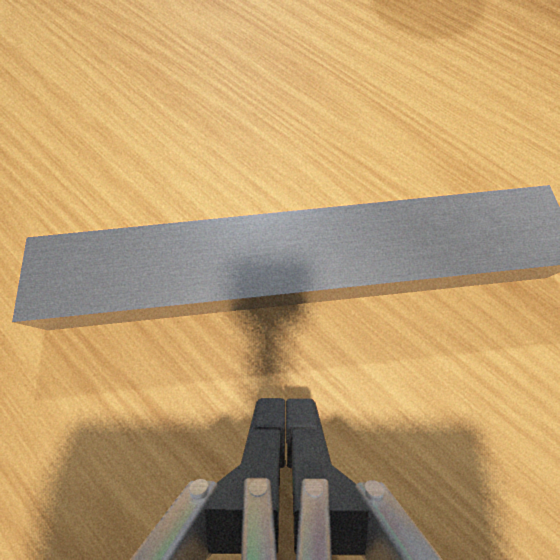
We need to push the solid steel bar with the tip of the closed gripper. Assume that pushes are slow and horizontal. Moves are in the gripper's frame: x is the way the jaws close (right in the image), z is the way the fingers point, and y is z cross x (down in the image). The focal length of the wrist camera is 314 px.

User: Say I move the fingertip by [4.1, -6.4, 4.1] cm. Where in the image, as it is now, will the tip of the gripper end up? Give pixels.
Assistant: [375, 237]

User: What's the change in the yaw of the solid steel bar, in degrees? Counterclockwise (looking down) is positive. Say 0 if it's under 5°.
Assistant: 15
